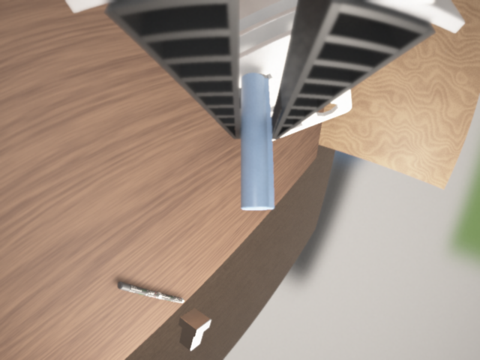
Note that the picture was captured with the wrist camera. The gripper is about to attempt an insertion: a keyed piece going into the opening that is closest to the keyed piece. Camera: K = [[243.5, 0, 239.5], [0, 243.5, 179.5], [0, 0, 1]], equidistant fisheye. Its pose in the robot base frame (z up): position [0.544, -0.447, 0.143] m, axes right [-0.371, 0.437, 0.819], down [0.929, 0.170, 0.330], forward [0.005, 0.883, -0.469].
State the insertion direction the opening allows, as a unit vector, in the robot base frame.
[-0.78, 0.00, -0.62]
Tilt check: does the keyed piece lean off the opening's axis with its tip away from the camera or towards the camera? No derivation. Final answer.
Towards
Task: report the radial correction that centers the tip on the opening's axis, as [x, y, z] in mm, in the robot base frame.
[0.1, 10.5, -0.1]
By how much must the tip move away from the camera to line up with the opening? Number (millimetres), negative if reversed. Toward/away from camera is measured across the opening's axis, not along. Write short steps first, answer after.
Tip at (252,79), opening at (256,82)
Gap along the axis ≈ 4.4 mm
Pushed straight in, it lands at (251,74)
Its miss has a component of 9.1 px towards the camera
Scale that way ≈ 0.88 px/mm
Offset = 9.1 / 0.88 = 10.3 mm
Answer: 10.3
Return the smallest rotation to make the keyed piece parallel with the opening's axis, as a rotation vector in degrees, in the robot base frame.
[0, -14, 0]
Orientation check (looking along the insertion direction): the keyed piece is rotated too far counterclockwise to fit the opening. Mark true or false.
False
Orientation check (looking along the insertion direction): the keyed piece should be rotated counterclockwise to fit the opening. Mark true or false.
True
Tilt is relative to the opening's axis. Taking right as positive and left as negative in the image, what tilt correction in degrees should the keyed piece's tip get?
-14°
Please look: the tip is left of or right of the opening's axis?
Left
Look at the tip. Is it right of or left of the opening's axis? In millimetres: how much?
2.0 mm left
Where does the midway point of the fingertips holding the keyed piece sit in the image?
(255,130)
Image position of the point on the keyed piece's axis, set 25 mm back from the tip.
(253,111)
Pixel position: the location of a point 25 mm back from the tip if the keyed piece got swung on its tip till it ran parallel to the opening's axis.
(262,108)
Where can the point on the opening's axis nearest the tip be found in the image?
(258,86)
